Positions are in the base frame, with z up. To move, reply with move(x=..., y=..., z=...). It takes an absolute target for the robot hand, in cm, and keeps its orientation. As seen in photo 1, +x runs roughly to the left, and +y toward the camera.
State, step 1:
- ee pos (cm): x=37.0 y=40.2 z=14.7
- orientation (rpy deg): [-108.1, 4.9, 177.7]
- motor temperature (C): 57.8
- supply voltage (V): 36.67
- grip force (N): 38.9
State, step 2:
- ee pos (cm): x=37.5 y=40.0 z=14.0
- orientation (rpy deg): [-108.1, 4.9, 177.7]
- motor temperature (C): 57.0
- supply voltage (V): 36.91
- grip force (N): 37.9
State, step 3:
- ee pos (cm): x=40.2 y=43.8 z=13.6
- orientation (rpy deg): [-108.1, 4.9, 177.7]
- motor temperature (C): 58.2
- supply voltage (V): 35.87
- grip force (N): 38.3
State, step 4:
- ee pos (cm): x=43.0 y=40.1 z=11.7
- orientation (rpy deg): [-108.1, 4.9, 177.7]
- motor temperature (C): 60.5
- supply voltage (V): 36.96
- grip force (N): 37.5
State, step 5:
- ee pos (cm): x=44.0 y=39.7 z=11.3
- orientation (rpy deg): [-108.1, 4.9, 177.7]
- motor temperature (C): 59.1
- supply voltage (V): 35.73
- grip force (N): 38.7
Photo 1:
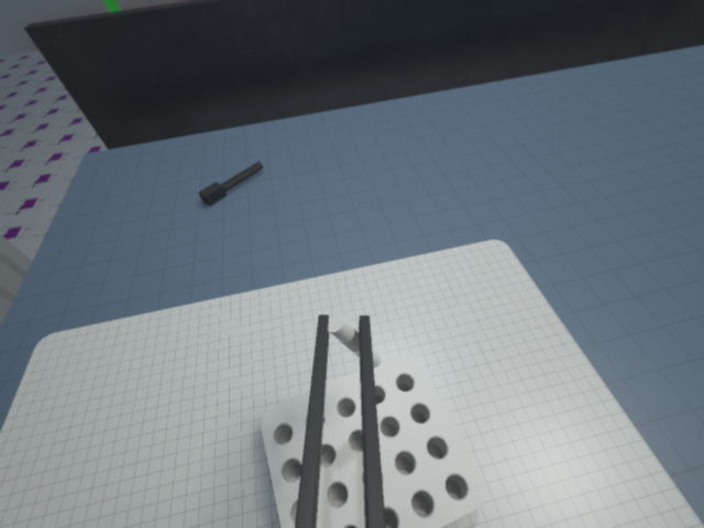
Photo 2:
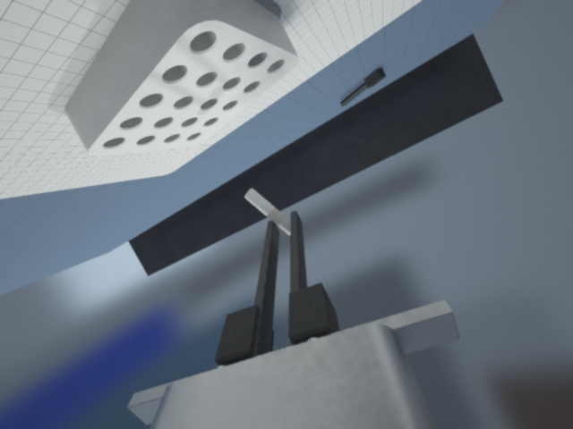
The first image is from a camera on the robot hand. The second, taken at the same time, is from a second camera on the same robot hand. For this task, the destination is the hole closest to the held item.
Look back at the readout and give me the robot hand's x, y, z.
x=44.0 y=39.7 z=11.3
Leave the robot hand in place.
move(x=44.0, y=39.7, z=11.3)
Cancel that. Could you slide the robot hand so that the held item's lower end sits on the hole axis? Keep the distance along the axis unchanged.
move(x=44.0, y=39.6, z=11.3)
